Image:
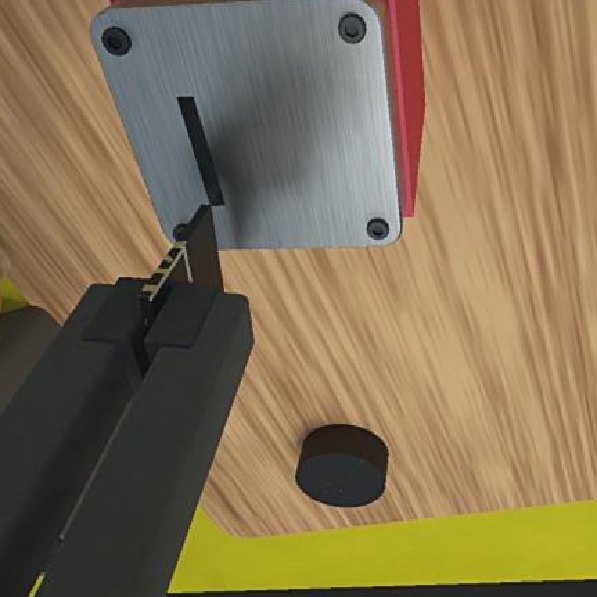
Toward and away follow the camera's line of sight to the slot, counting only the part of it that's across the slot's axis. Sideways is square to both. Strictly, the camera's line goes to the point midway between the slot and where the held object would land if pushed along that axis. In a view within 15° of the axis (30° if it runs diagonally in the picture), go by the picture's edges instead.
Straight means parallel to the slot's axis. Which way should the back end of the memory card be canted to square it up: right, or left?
It should be canted right.
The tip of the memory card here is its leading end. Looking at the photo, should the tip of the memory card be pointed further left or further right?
It should be pointed further left.
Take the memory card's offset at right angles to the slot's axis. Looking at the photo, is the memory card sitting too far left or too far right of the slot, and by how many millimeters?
Too far right, 12.1 mm
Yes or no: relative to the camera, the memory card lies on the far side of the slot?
Yes
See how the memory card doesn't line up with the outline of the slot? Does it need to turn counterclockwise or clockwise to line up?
counterclockwise
